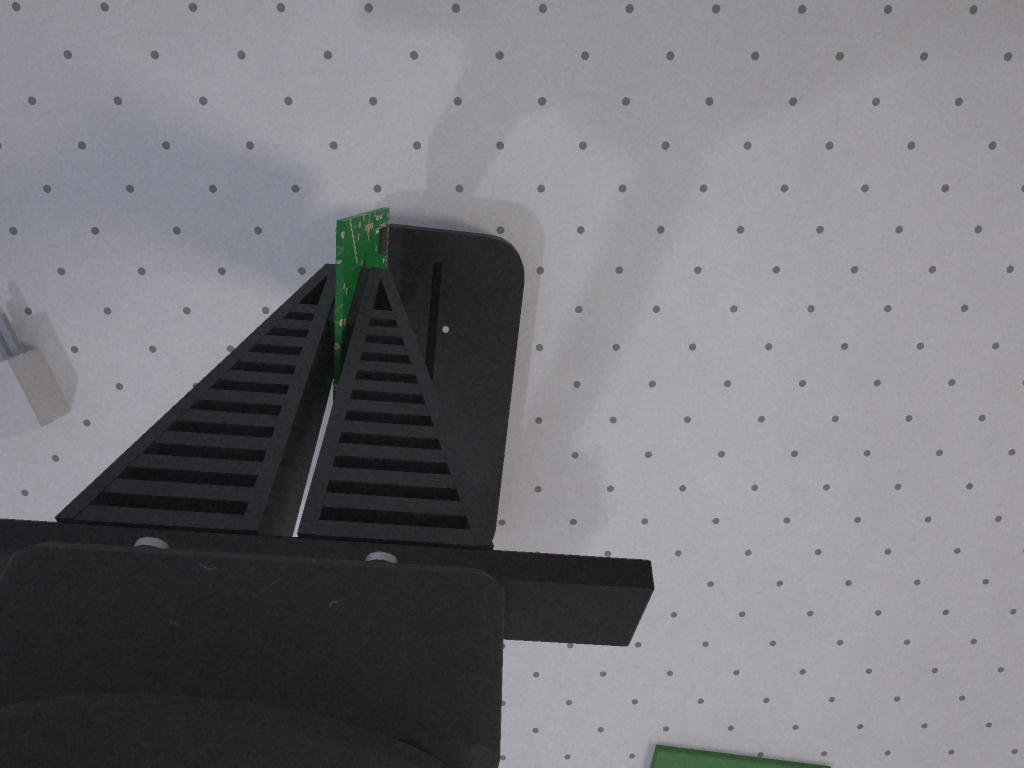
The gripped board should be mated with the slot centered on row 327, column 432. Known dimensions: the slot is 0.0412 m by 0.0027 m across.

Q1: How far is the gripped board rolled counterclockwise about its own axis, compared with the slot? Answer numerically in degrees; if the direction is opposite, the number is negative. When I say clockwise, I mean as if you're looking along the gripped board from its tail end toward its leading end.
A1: 1
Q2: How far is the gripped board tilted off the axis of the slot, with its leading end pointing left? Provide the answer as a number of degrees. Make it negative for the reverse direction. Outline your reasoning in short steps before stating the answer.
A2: Leading end at [384, 276]
50 mm back along its center line: [353, 305]
If it were straight, that would be at [350, 305]
The difference has a component of 2.7 px right
At about 4.37 px/mm, that's 2.7 / 4.37 = 0.6 mm
Its tail end leans asin(0.6 / 50) = 1° that way, so its leading end points left
Final answer: 1
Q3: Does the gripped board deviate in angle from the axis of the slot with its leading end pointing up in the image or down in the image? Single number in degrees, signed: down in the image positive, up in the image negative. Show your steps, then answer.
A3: Leading end at [384, 276]
50 mm back along its center line: [353, 305]
If it were straight, that would be at [350, 305]
The difference has a component of 0.1 px up in the image
At about 4.33 px/mm, that's 0.1 / 4.33 = 0.0 mm
Its tail end leans asin(0.0 / 50) = 0° that way
Final answer: 0
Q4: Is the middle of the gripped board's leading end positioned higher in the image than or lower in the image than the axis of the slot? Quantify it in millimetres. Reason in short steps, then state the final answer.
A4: Leading end at [384, 276], slot at [432, 327]
Gap along the axis ≈ 10.7 mm
Pushed straight in, it lands at [389, 272]
Its miss has a component of 55.7 px up in the image
Scale that way ≈ 3.17 px/mm
Offset = 55.7 / 3.17 = 17.6 mm
Final answer: Higher, 17.6 mm
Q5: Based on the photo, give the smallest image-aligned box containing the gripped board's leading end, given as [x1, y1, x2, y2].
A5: [379, 207, 389, 342]
